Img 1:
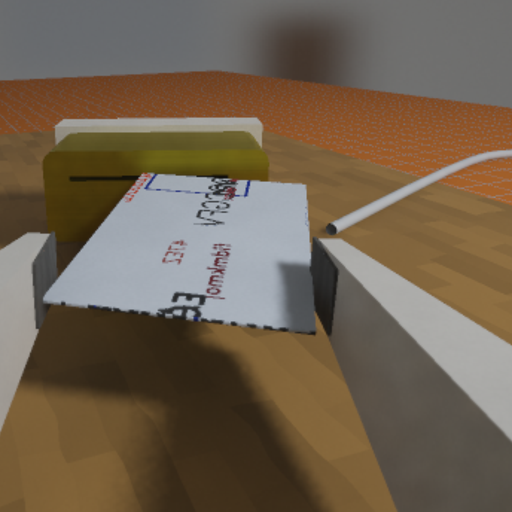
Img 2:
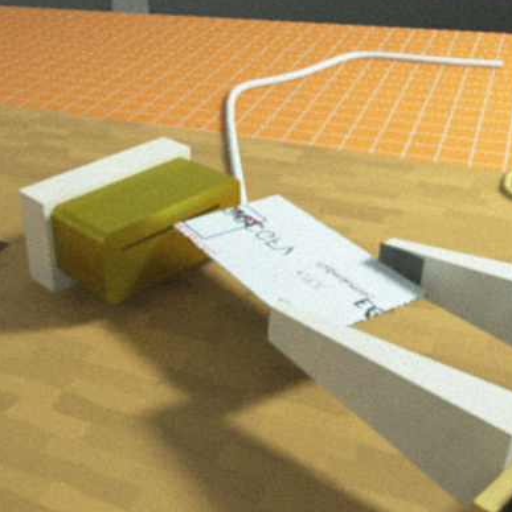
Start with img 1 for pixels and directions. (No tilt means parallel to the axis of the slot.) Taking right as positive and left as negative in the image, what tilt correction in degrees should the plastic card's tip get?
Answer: -11°

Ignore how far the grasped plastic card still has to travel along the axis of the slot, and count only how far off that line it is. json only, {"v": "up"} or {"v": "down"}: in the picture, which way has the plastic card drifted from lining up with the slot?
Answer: {"v": "up"}

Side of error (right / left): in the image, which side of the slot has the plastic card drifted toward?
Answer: Right

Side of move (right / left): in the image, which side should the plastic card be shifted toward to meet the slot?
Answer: Left

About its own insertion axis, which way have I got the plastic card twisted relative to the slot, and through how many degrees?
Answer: Clockwise, through 2 degrees.

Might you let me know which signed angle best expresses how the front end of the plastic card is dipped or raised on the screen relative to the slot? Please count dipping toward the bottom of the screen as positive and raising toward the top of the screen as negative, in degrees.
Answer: -4°
